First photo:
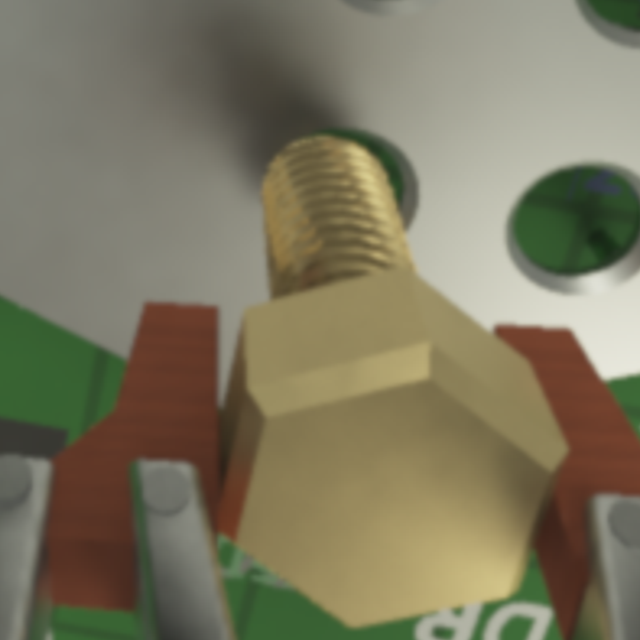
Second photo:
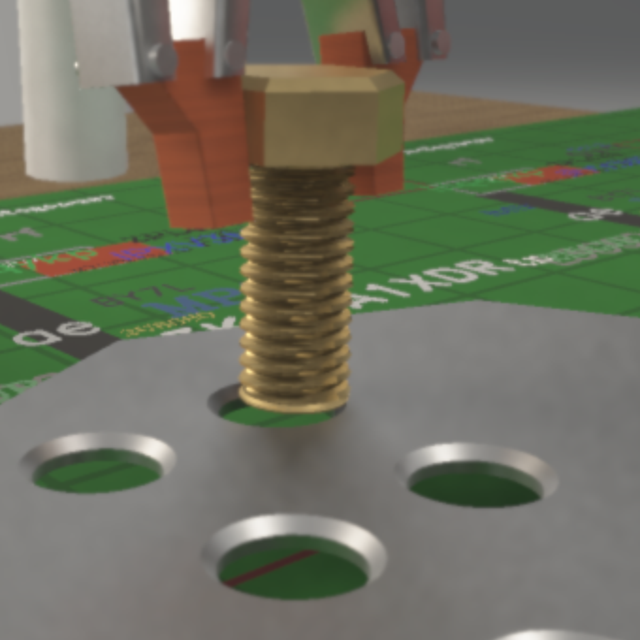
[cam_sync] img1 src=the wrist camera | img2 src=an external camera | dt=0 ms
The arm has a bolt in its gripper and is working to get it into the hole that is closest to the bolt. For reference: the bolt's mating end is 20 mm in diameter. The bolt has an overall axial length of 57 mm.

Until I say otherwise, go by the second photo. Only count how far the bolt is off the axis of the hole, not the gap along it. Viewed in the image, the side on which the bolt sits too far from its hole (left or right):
Right
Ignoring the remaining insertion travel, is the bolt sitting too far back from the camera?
Yes.
